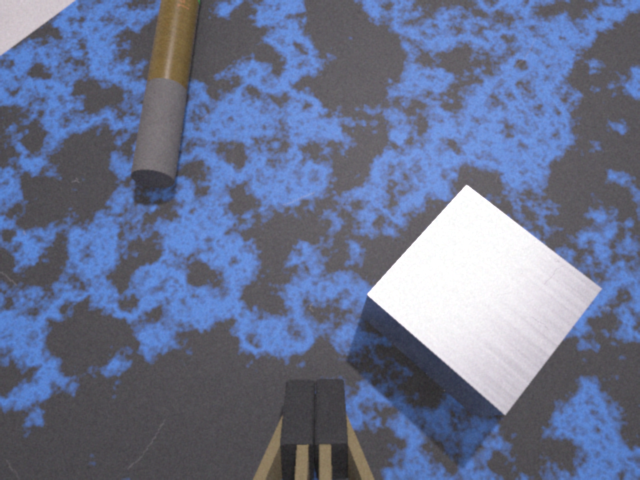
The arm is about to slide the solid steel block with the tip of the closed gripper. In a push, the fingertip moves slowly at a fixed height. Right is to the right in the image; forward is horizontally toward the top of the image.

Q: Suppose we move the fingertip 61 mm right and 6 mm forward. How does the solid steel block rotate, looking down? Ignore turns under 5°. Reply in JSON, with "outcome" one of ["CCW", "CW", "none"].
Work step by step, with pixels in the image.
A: The push goes from [315, 395] to [501, 376].
In the image, it goes mostly right.
The center of mass is at [469, 303]. Projected to the push's height, it's at [465, 306].
The push's line passes below the center of mass.
Pushing right, below the center of mass, turns it counterclockwise.
Answer: {"outcome": "CCW"}

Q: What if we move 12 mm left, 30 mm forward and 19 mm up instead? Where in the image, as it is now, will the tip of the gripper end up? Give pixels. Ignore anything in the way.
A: [275, 291]
